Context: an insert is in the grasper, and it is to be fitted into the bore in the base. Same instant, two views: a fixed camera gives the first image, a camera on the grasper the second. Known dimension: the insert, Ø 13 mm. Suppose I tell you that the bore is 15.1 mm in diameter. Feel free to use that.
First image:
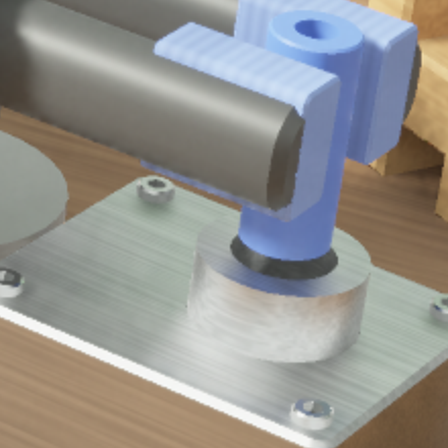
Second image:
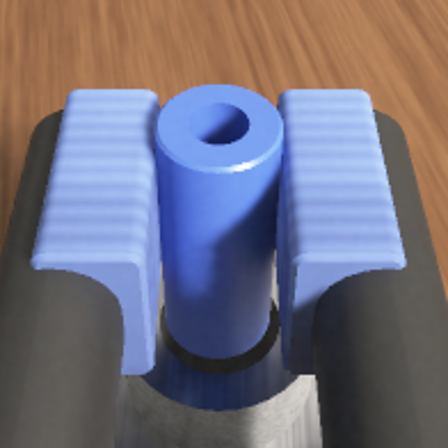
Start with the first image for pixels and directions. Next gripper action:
It's lined up and straight, so push it straight in.
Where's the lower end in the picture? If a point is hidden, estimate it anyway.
(284, 237)
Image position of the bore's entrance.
(284, 253)
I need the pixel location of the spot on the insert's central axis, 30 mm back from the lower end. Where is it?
(315, 40)
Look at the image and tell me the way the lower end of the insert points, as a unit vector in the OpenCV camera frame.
[-0.16, 0.85, 0.50]
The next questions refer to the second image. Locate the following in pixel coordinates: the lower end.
(217, 311)
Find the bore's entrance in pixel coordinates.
(219, 319)
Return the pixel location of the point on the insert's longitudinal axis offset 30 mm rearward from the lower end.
(218, 135)
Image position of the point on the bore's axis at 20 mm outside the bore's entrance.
(220, 212)
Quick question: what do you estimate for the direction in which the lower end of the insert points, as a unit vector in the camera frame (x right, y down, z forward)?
[0.00, 0.77, 0.63]
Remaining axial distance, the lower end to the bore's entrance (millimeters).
2.2 mm
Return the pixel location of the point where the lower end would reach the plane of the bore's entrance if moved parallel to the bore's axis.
(217, 322)
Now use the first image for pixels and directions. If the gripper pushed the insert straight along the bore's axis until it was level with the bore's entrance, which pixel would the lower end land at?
(282, 251)
